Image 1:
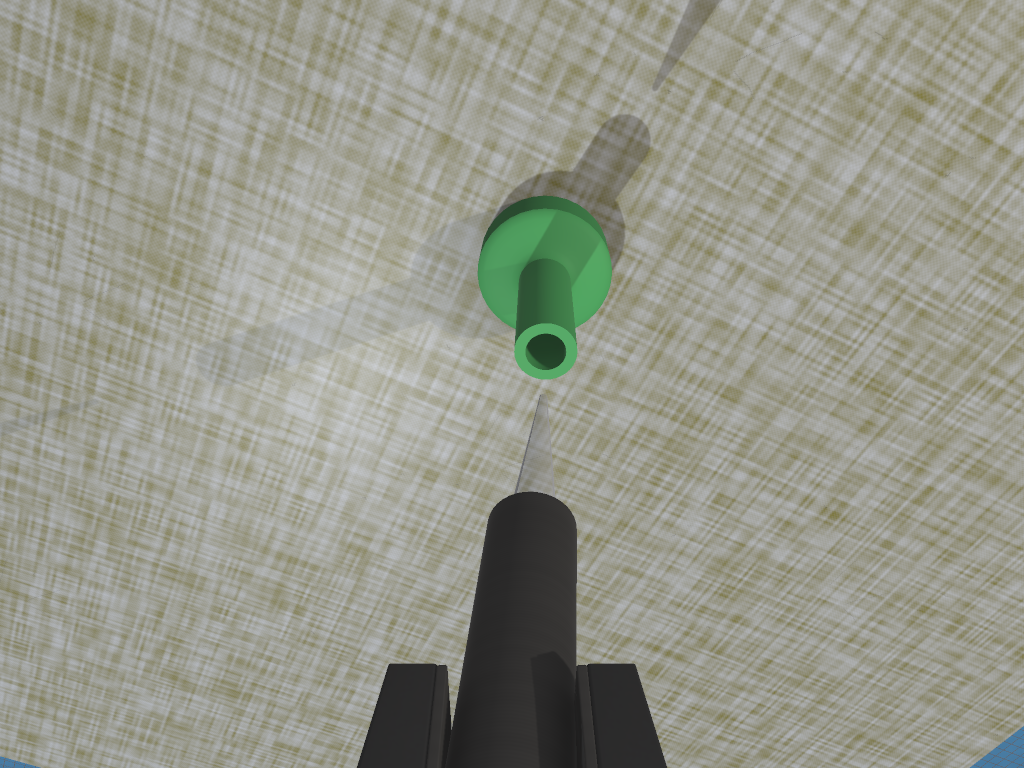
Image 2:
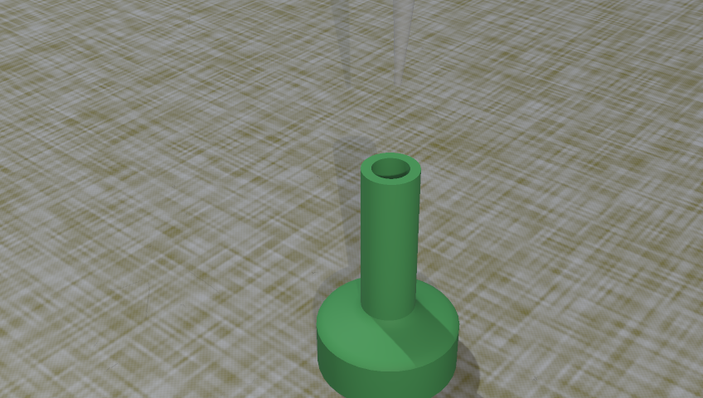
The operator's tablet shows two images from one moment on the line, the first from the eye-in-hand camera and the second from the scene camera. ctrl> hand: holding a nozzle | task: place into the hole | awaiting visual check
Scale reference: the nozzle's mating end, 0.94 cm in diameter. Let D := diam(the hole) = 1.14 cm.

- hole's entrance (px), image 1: [545, 352]
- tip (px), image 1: [543, 397]
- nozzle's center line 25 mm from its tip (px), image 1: [538, 452]
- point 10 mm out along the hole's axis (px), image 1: [546, 369]
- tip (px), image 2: [397, 84]
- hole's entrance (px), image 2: [390, 168]
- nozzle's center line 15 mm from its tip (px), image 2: [401, 33]
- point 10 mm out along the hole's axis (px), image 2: [391, 138]
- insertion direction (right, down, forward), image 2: [0.01, 0.83, 0.56]
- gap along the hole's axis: 26.9 mm
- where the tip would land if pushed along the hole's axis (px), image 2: [395, 167]
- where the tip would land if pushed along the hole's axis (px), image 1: [542, 347]
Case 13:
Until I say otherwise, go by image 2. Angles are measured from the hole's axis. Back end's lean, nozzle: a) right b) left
a
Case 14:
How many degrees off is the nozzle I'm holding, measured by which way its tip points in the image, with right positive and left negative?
-3°
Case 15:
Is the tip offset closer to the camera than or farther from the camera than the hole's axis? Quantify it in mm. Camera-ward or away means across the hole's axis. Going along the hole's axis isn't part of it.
0.5 mm farther
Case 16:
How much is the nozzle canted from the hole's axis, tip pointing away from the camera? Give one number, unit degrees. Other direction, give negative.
-2
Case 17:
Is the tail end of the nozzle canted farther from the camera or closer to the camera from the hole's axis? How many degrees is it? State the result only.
2° farther
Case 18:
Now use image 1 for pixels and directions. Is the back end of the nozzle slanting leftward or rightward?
It slants leftward.
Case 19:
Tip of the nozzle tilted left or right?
Right
